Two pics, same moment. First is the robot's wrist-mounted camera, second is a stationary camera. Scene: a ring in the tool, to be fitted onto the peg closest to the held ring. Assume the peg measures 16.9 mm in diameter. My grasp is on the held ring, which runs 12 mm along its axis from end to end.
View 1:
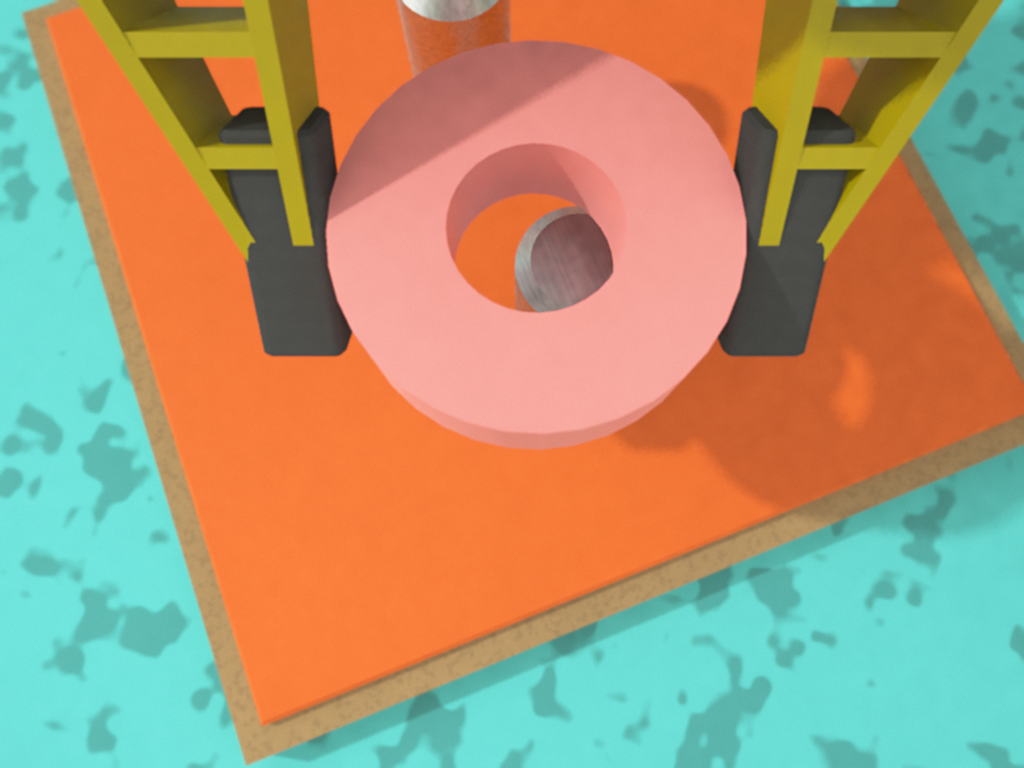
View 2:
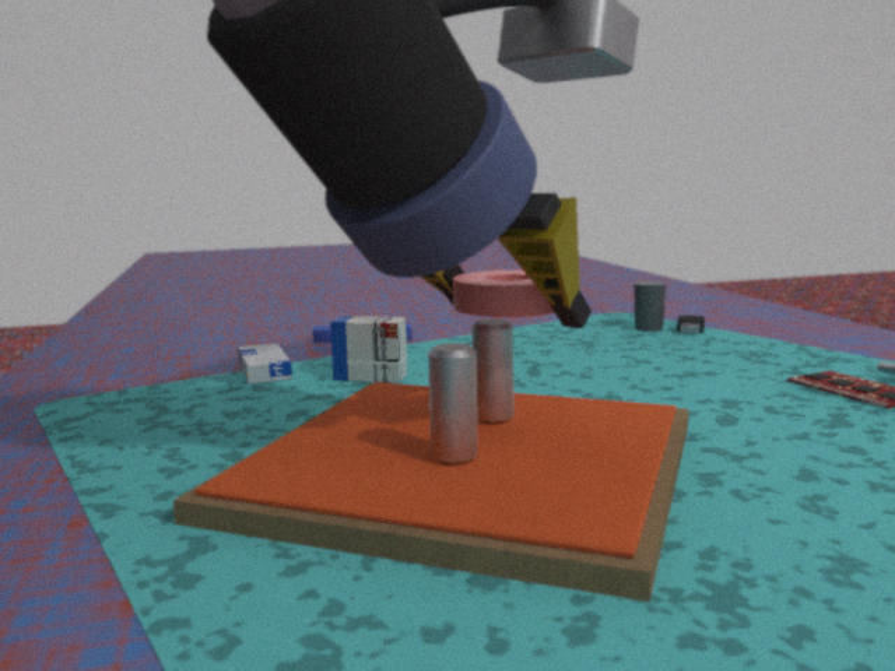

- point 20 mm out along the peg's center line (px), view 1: [595, 190]
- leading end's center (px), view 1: [534, 267]
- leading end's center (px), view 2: [509, 307]
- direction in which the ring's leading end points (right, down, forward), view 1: [0.00, 0.21, 0.98]
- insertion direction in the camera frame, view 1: [0.00, 0.21, 0.98]
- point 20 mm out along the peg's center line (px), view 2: [491, 272]
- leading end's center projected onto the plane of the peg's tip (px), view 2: [509, 322]
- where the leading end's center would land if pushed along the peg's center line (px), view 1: [533, 283]
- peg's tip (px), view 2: [492, 321]

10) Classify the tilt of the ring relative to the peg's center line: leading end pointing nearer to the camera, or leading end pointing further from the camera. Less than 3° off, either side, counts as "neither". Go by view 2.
neither

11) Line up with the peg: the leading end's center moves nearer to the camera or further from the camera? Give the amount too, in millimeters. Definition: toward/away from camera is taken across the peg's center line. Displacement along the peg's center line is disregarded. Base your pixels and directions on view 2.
further, 1 mm

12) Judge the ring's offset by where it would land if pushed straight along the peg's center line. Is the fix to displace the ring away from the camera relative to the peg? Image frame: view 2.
Yes

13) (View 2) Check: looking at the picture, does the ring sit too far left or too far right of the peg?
Too far right

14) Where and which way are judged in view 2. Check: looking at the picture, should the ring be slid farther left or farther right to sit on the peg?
Farther left
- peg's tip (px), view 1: [580, 260]
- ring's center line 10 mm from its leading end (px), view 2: [508, 282]
